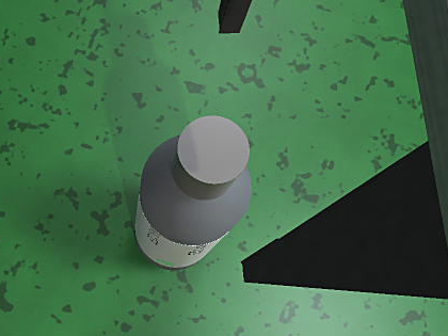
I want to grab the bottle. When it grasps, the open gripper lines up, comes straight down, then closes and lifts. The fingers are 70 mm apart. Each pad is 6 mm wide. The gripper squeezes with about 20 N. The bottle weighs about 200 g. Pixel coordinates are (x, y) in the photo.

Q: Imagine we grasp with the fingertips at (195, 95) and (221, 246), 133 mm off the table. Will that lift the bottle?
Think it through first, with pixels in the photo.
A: Way in: clear.
The fingers overlap it by 26 mm from their tips.
Width at the pads: 27 mm
Once gripped, the pads press on it head-on.
Weight: about 200 g
Center of mass: (184, 208), 2 mm horizontally from the middle of where it's gripped
The pads can hold that.
Answer: Yes.
